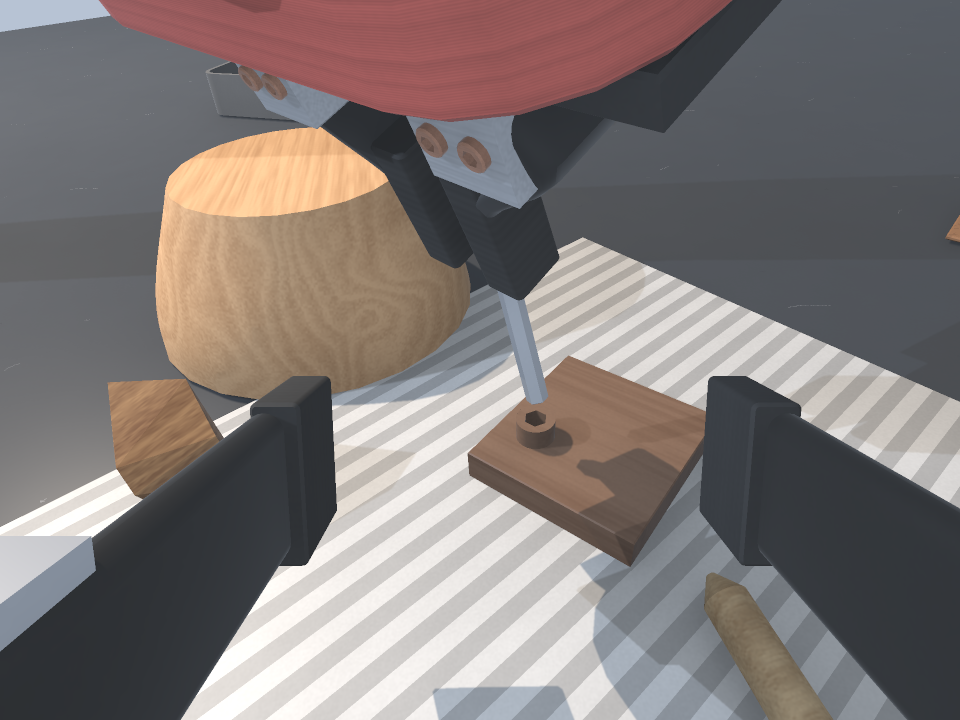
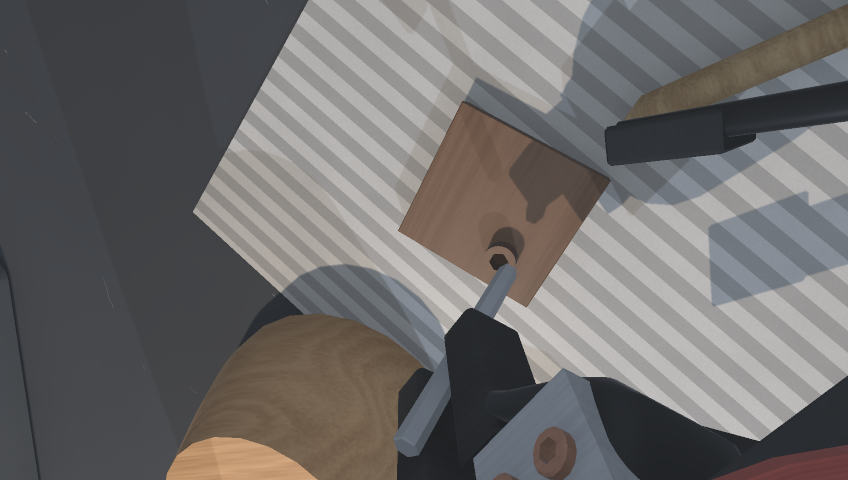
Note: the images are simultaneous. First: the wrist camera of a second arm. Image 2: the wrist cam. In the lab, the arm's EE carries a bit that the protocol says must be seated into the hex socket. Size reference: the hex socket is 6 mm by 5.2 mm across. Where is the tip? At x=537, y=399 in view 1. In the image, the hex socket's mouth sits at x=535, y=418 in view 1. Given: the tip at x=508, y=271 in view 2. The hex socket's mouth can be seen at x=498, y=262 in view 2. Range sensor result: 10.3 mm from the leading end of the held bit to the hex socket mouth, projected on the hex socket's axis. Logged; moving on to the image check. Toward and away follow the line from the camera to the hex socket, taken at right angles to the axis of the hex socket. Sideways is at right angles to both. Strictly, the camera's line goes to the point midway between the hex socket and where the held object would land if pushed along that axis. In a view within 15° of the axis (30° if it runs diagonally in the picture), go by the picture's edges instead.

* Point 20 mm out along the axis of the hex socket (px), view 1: x=536, y=357
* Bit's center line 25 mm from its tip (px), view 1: x=513, y=304
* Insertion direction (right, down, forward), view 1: [0.04, 0.79, 0.62]
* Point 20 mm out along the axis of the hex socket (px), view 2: x=487, y=284
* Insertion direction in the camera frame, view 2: [0.30, -0.24, 0.92]
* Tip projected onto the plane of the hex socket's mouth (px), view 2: x=512, y=260
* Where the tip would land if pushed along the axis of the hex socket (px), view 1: x=537, y=430

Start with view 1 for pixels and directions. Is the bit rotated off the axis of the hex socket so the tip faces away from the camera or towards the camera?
Towards

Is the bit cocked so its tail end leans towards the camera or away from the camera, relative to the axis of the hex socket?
Away

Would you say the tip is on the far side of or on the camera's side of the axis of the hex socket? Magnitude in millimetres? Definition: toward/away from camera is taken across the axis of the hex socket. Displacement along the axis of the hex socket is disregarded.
Camera's side, 4.2 mm

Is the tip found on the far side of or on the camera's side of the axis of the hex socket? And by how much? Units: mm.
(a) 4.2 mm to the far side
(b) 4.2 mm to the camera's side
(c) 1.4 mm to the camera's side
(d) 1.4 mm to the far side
b

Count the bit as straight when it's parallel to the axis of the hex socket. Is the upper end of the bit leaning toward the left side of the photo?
Yes

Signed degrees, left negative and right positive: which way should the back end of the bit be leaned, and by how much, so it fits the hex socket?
+13°

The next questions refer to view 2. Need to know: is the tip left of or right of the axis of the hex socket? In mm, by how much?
Right, 3.6 mm

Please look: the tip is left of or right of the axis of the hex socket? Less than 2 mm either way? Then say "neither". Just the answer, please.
Right
